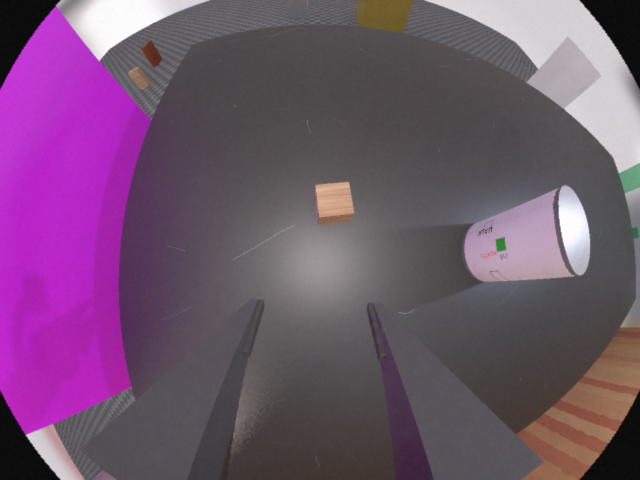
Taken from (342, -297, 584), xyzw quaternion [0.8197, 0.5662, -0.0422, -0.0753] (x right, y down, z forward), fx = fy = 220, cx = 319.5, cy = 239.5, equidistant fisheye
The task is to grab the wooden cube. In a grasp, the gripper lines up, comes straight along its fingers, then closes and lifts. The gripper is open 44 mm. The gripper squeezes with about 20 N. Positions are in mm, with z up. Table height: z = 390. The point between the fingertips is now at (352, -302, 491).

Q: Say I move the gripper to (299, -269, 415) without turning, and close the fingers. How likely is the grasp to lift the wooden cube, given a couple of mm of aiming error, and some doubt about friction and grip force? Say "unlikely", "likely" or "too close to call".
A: too close to call

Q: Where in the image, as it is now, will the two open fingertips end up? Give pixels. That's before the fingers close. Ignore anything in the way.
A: (302, 214) and (357, 216)

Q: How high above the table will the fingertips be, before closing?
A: 25 mm
